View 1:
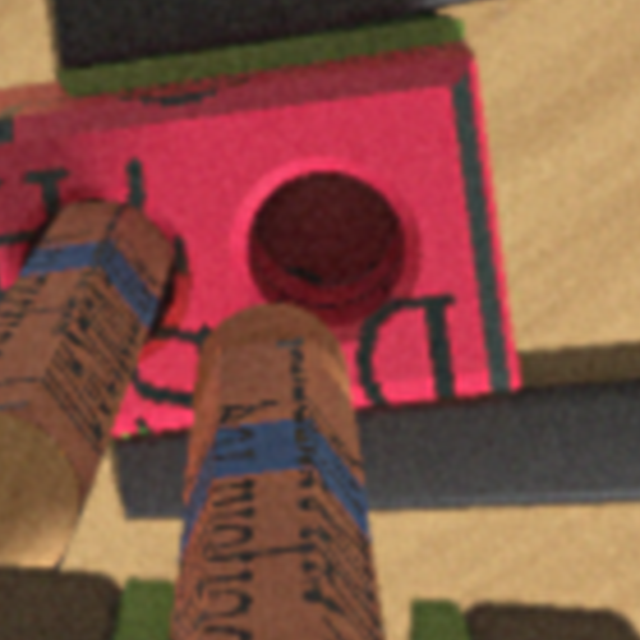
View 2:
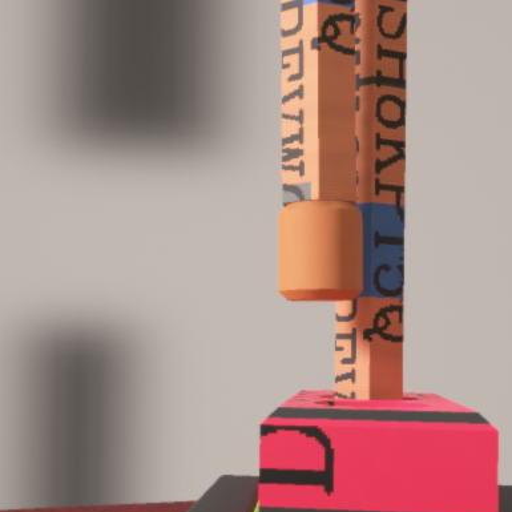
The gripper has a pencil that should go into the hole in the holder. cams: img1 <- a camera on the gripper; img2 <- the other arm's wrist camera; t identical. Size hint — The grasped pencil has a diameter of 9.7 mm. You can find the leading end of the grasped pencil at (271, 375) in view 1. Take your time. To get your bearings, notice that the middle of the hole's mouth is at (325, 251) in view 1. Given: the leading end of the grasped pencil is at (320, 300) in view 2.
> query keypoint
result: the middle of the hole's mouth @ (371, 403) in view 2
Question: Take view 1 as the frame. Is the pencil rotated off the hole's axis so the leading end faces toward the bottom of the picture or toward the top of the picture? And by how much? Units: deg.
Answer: up, 1°
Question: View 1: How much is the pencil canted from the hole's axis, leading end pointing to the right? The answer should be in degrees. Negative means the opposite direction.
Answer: -1
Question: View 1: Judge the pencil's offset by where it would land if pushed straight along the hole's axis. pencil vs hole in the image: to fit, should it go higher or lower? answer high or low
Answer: high
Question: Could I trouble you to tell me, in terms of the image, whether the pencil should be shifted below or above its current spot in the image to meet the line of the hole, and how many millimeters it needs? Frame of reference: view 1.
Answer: Above, 6 mm
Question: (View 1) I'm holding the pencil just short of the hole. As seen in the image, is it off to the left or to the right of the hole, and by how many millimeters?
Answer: To the left, 3 mm
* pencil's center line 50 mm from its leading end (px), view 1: (275, 585)
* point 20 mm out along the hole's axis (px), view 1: (325, 297)
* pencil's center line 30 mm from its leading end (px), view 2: (318, 42)
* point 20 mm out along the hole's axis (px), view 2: (373, 222)
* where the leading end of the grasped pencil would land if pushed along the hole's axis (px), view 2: (318, 400)
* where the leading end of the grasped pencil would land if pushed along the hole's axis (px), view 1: (274, 344)
